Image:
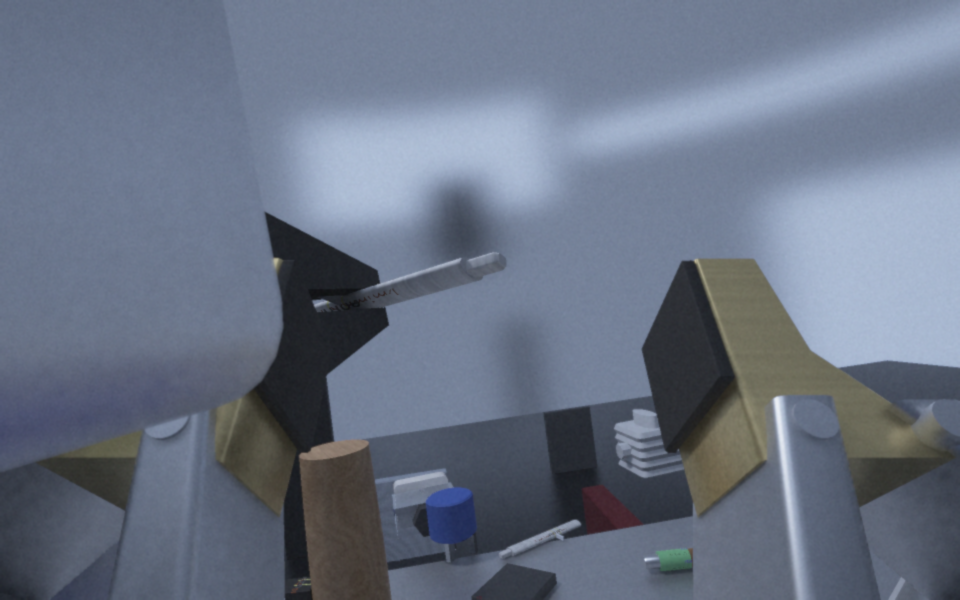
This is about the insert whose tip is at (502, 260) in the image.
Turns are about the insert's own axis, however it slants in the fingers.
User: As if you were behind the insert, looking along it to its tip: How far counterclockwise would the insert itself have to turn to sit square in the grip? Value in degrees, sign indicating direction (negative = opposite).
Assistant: -20
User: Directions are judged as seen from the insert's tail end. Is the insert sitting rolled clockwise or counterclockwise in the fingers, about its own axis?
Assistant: Counterclockwise
